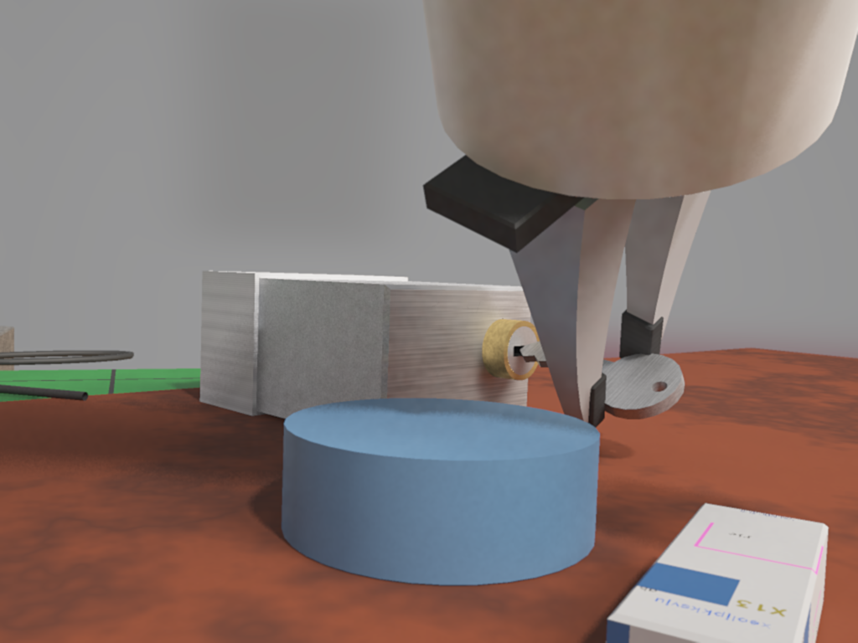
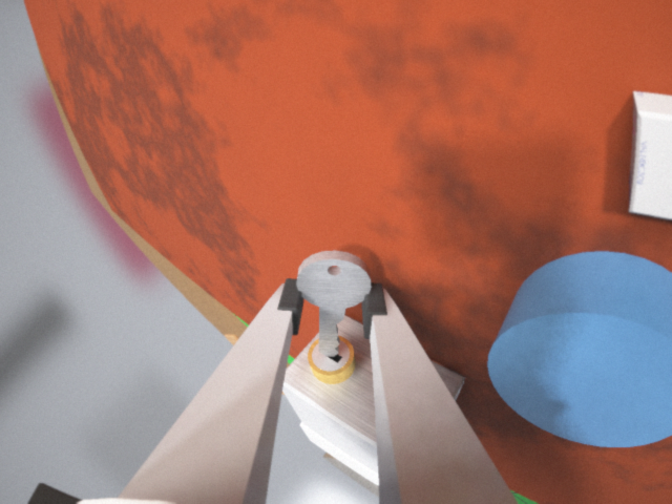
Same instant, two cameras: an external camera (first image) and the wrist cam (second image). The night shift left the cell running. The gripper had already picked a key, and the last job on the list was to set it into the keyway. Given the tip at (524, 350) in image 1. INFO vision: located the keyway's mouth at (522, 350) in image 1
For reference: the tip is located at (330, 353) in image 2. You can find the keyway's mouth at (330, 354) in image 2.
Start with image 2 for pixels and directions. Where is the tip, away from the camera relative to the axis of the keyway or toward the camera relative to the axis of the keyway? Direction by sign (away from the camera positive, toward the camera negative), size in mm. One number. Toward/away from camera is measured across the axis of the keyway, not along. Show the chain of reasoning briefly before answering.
Image 2: tip at (330, 353), keyway at (330, 354)
Image 1: tip at (524, 350), keyway at (522, 350)
Let g be the gap along the axis, d the offset away from image 2's camera, and s the offset to the right in image 2
s ≈ -0.1 mm
In image 2 it looks 0.3 mm out along the axis: 0.5 g + 0.87 d = 0.3
In image 1 it looks 0.4 mm out along the axis: 0.8 g + 0.51 d - 0.33 s = 0.4
Solving: g = 0.4 mm, d = 0.1 mm
So: 0.1
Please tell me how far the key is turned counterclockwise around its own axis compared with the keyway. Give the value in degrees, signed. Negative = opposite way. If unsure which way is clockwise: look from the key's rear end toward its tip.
35
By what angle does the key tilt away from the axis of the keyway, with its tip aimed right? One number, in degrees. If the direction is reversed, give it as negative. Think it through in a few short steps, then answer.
Tip at (330, 353)
50 mm back along its center line: (334, 261)
If it were straight, that would be at (307, 266)
The difference has a component of 28.1 px right
At about 3.57 px/mm, that's 28.1 / 3.57 = 7.9 mm
Its rear end leans asin(7.9 / 50) = 9° that way, so its tip points left
So: -9
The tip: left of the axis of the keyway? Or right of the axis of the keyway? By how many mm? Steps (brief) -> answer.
Tip at (330, 353), keyway at (330, 354)
Gap along the axis ≈ 0.4 mm
Pushed straight in, it lands at (330, 354)
Its miss has a component of 0.2 px left
Scale that way ≈ 2.59 px/mm
Offset = 0.2 / 2.59 = 0.1 mm
So: Left, 0.1 mm
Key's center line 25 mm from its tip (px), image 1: (589, 370)
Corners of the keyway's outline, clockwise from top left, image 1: (513, 346), (532, 344), (531, 355), (512, 356)
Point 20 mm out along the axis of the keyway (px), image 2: (323, 326)
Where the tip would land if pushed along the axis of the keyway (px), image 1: (523, 350)
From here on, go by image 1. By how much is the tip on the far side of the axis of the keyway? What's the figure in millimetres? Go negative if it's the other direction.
0.1
